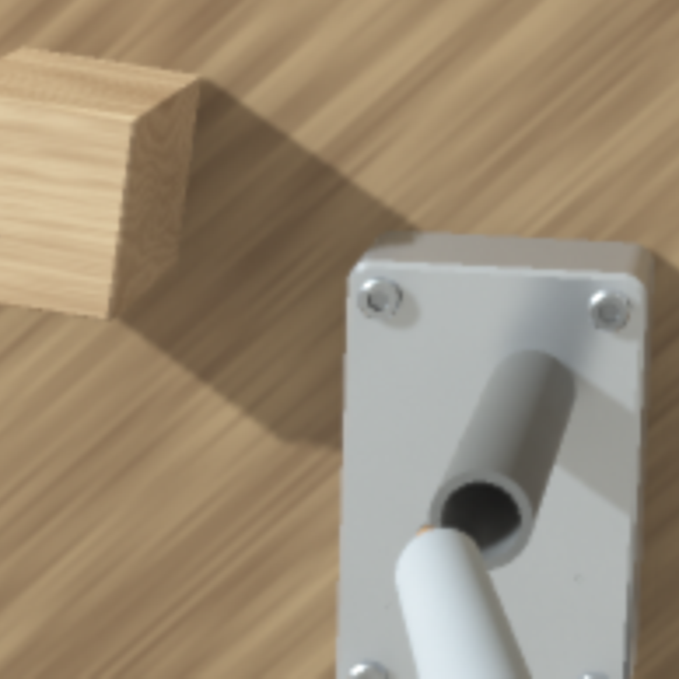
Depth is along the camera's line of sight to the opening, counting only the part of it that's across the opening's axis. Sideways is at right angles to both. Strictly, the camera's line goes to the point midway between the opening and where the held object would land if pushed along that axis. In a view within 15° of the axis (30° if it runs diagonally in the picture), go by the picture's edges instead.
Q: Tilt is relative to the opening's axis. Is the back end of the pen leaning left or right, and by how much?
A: Right, 11.4°
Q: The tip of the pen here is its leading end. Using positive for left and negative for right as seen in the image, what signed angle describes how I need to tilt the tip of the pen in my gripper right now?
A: -11.4°
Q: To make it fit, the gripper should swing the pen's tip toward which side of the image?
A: Right
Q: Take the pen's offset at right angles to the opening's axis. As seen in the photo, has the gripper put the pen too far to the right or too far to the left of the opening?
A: It has put it too far to the left.
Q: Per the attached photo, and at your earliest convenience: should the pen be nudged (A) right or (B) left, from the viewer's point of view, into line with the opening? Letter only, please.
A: A
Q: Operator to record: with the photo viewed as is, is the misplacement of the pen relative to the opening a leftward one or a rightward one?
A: Leftward
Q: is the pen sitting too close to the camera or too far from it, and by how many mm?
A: too close to the camera, 13 mm
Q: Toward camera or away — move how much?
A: 13 mm away from the camera.
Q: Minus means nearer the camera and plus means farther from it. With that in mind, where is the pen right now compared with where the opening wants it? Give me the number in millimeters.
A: -13 mm
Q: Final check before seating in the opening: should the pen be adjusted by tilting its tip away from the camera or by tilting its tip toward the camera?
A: It should be adjusted by tilting its tip 15.6° toward the camera.
